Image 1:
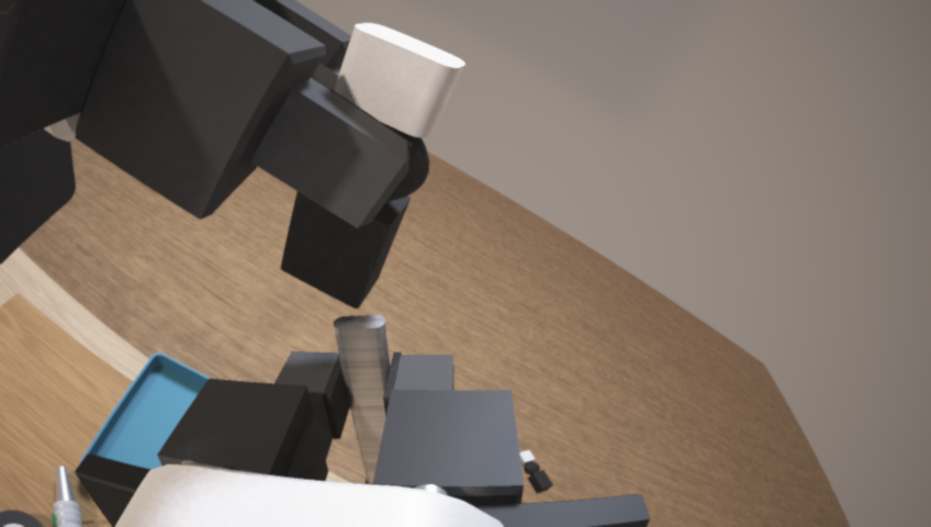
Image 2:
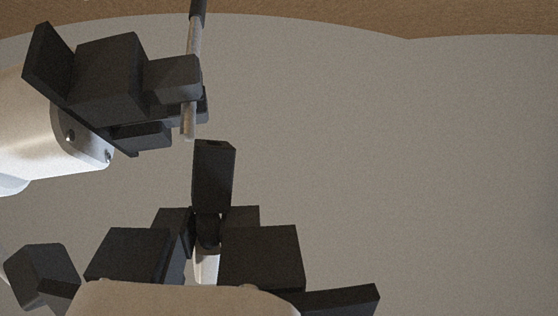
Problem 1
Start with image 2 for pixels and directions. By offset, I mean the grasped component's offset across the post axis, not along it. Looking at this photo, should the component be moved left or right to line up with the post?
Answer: It should be moved left.
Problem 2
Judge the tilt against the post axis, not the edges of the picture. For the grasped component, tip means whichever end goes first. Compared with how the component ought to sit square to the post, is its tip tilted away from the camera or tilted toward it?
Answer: Toward it
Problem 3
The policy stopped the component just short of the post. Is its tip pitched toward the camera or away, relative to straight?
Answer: Its tip is pitched toward the camera.
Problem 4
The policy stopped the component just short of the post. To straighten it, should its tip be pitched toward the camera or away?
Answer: Its tip should be pitched away from the camera.
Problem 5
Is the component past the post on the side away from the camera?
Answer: No
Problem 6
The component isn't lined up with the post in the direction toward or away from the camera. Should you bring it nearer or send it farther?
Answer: Farther
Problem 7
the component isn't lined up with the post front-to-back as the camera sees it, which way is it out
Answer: forward, toward the camera
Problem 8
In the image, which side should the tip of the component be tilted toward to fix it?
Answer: Left
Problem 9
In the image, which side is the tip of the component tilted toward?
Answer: Right
